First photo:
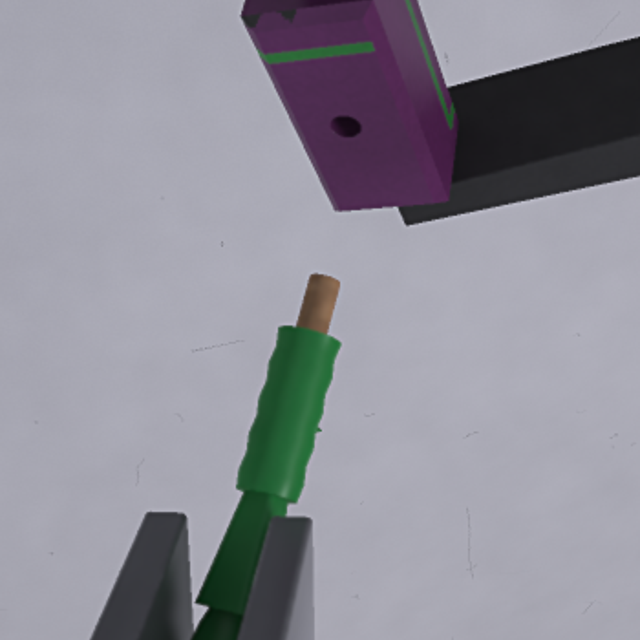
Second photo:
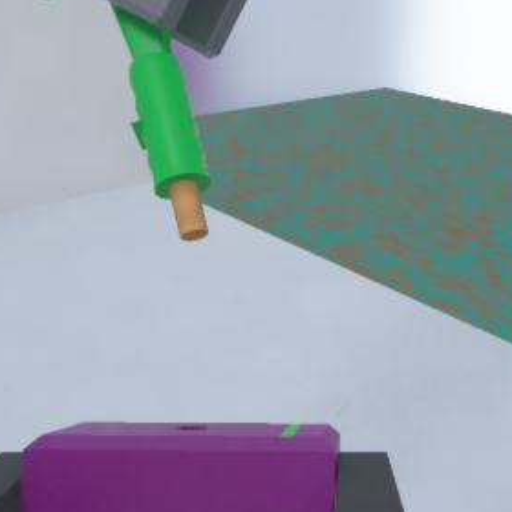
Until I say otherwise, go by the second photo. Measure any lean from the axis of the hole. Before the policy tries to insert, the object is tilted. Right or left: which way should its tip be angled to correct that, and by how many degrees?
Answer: Left, 13 degrees
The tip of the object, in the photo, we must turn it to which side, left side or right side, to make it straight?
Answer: left
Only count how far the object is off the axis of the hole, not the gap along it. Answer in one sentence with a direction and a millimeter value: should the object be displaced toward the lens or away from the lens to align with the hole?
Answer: It should be displaced 1.3 mm away from the lens.
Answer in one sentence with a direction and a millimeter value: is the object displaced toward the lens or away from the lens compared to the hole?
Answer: It is displaced 1.3 mm toward the lens.
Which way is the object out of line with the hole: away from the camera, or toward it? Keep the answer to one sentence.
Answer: It is out of line toward the camera.
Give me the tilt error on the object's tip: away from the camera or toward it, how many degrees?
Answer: Toward the camera, 16°
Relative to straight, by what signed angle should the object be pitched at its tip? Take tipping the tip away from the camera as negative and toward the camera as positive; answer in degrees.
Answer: -16°
